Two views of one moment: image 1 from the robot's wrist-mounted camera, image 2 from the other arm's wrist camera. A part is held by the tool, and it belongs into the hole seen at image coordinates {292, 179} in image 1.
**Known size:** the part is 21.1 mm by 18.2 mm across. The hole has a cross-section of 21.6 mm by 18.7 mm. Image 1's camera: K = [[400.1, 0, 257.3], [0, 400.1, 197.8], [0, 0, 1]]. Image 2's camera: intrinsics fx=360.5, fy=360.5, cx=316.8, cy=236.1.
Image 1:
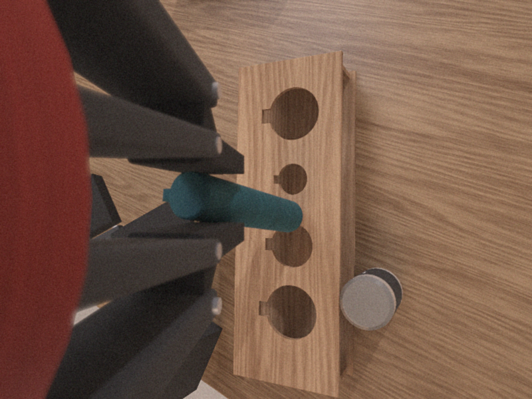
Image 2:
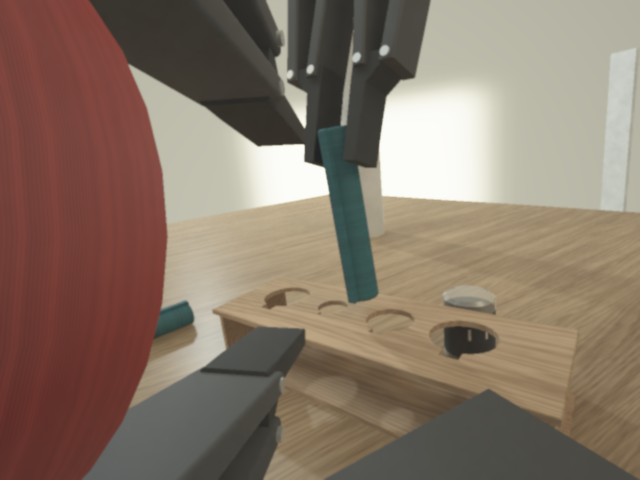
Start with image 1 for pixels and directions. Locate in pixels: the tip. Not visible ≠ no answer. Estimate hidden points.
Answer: (288, 216)
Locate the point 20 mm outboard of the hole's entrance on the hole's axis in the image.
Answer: (279, 176)
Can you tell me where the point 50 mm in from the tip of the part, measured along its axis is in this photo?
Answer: (247, 207)
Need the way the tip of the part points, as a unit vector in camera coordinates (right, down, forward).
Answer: [0.45, 0.12, 0.89]
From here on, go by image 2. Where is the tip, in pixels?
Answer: (363, 296)
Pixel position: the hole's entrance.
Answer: (332, 306)
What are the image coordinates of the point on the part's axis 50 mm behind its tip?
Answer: (348, 211)
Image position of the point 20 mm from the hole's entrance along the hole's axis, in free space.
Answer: (329, 276)
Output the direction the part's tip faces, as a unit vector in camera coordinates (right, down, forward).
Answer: [0.18, 0.97, 0.18]
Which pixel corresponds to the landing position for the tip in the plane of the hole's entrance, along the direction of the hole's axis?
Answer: (364, 312)
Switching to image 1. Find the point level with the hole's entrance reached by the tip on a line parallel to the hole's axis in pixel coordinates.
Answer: (294, 216)
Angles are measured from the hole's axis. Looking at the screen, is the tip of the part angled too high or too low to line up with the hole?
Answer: Too low
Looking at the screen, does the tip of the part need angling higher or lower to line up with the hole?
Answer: Higher
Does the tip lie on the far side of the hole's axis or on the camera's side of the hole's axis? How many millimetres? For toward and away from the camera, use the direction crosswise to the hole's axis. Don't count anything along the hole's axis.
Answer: camera's side, 4.0 mm
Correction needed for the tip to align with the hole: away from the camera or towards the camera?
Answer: away
